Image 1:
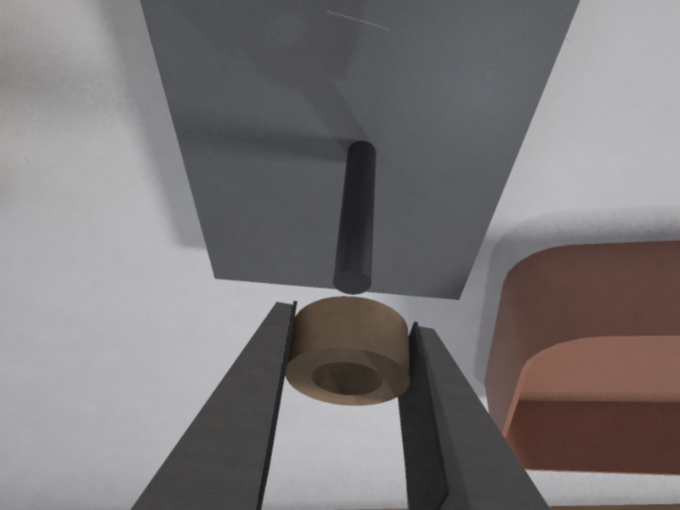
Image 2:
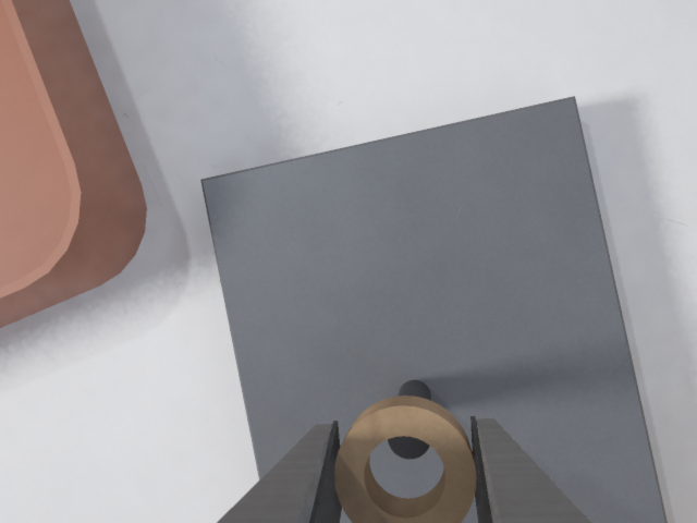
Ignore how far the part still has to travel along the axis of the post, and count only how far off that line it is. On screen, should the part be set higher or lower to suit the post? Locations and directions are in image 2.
higher
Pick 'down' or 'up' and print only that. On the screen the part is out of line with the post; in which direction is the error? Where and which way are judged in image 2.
down
